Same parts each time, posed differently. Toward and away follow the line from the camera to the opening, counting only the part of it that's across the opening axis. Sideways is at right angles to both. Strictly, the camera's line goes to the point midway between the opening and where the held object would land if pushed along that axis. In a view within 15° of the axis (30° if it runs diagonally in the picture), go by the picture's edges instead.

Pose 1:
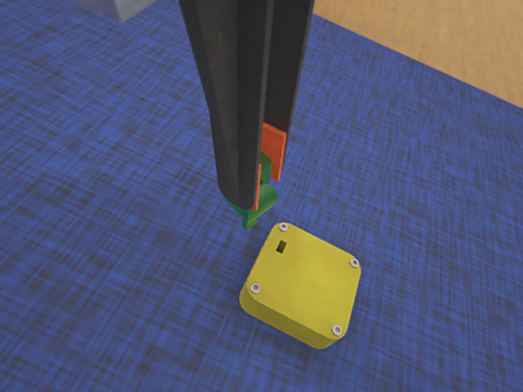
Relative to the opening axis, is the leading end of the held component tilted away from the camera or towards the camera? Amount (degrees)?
9° away
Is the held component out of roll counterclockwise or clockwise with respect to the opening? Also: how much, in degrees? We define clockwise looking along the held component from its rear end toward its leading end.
25° clockwise
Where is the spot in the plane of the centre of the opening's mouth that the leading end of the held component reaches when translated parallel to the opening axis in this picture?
(246, 231)

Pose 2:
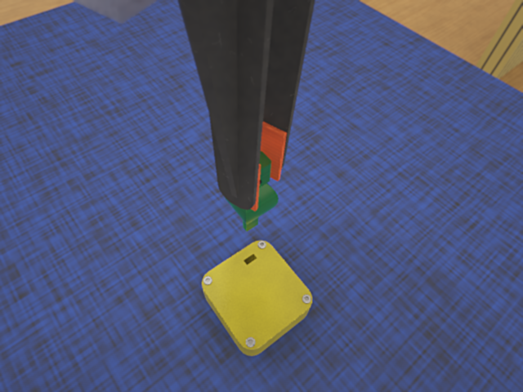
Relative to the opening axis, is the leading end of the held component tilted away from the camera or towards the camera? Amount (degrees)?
0°
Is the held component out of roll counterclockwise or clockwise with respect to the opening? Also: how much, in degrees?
0°
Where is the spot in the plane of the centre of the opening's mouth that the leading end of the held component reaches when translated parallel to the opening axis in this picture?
(250, 262)

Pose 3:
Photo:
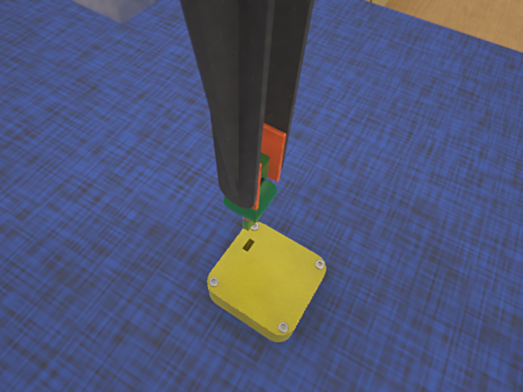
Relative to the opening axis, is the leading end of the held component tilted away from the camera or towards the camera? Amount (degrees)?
0°
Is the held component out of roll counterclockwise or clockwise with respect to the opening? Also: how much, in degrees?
0°
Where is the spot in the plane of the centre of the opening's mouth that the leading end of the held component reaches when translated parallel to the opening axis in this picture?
(248, 245)

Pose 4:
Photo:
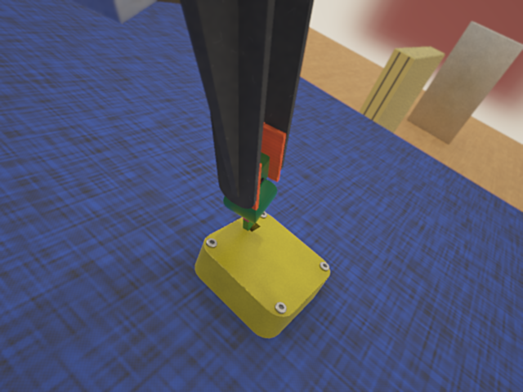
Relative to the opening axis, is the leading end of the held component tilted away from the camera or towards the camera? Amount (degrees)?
24° away
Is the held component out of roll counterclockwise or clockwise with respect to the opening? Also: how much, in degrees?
11° counterclockwise
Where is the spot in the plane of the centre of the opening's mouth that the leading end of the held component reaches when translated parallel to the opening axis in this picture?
(248, 227)

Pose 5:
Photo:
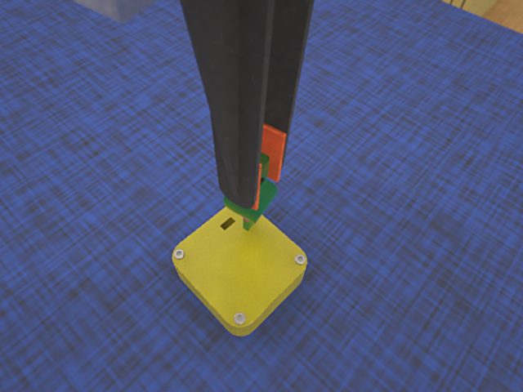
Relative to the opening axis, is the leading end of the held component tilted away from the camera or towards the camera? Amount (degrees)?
1° away
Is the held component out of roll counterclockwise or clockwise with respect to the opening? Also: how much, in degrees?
13° counterclockwise
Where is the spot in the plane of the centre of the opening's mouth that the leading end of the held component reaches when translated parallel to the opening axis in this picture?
(249, 225)

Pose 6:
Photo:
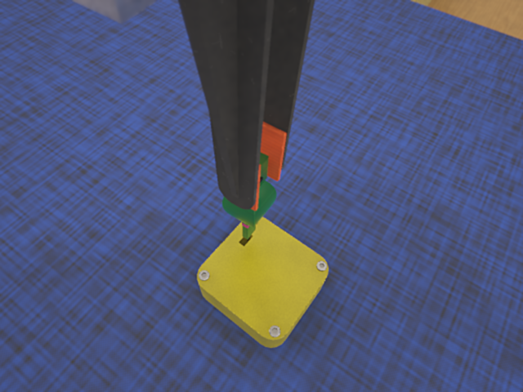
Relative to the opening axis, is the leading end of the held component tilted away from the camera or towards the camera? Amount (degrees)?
6° towards
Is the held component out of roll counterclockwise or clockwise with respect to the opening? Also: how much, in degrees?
4° counterclockwise
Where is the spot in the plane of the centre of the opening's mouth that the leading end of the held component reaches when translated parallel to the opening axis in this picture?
(248, 240)
